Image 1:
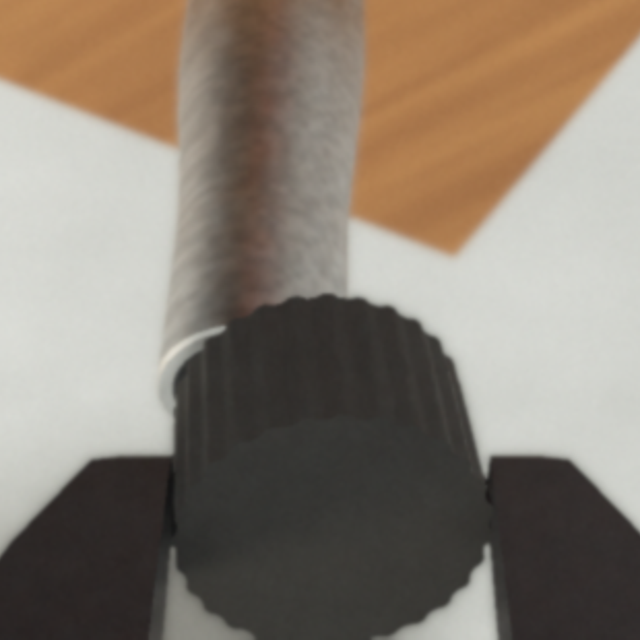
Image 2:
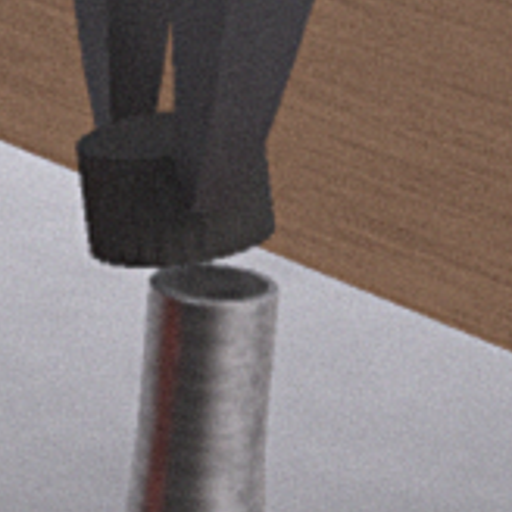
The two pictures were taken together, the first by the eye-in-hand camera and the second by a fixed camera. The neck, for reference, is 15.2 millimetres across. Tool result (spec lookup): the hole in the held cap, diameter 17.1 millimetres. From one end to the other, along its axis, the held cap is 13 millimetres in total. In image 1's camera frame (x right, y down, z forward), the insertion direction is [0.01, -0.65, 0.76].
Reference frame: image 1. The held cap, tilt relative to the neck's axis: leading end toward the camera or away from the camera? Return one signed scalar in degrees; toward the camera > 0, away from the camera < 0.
-10

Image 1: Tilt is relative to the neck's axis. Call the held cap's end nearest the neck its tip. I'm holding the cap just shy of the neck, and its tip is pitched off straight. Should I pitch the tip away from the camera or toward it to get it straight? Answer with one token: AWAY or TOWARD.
TOWARD

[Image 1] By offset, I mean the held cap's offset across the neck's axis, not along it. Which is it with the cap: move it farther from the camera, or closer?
Move it farther from the camera, 3 mm.

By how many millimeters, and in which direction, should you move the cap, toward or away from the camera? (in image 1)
3 mm away from the camera

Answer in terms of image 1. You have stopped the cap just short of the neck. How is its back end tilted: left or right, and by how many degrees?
Right, 5°

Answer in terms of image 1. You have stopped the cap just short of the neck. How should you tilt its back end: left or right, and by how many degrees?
Left, 5°
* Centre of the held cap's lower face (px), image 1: [319, 410]
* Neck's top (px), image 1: [252, 392]
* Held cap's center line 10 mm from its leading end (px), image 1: [330, 507]
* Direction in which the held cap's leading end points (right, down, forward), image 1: [-0.08, -0.51, 0.86]
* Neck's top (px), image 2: [214, 282]
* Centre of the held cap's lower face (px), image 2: [182, 240]
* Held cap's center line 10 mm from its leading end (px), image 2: [171, 157]
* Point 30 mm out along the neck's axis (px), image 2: [236, 29]
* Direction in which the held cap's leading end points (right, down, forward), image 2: [0.15, 0.93, 0.33]
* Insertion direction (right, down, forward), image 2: [-0.05, 0.93, 0.37]
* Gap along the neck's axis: 4 mm
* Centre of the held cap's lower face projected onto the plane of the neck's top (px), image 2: [179, 268]
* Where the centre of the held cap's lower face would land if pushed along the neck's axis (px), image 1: [319, 373]

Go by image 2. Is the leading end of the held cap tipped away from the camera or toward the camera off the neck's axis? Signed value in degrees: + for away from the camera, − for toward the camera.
-1

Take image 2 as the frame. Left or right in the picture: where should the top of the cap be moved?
Right

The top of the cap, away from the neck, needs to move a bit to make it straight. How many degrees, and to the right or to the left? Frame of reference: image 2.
11° to the right
